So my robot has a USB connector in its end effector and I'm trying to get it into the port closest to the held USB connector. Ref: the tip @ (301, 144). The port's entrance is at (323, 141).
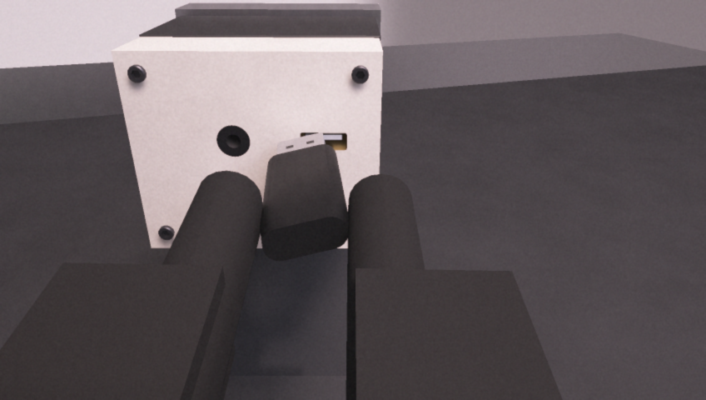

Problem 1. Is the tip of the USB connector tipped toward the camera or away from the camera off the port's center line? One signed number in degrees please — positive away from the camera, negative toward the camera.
2
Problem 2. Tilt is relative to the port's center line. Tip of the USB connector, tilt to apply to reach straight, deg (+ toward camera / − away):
2°
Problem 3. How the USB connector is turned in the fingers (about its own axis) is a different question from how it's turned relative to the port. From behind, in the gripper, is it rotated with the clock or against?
against
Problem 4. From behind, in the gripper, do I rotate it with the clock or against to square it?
with
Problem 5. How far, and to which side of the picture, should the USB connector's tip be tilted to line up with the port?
5° to the right
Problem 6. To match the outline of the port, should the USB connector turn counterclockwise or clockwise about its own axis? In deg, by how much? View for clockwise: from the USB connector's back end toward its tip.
Clockwise, 12 deg
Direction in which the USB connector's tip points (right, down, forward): [-0.10, -0.44, 0.89]
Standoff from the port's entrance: 2.7 mm
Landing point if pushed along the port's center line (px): (302, 141)
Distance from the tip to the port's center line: 5.5 mm
